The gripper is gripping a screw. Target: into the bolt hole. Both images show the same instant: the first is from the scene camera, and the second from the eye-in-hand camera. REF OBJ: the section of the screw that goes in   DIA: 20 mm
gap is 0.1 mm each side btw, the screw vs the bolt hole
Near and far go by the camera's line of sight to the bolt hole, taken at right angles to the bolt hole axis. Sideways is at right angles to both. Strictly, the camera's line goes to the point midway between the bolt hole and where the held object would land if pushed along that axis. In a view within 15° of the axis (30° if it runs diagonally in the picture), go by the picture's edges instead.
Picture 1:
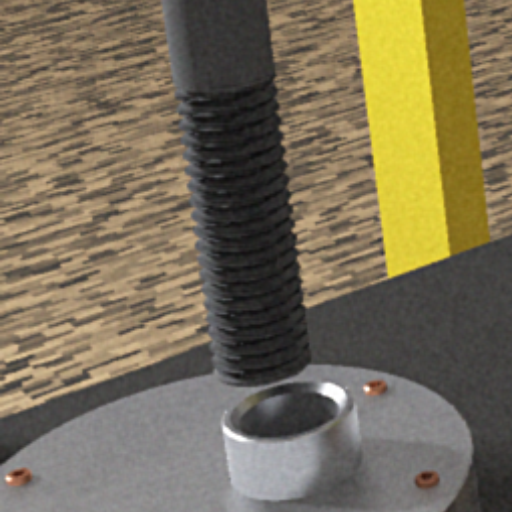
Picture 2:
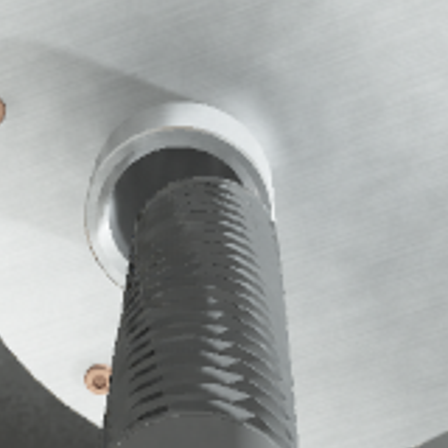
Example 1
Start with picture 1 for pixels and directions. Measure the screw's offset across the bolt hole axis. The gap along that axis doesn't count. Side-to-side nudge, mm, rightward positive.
3.7 mm

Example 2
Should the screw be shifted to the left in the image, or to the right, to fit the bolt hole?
It should be shifted to the right.

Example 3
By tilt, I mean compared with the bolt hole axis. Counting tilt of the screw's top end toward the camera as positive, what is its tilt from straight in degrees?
-3°
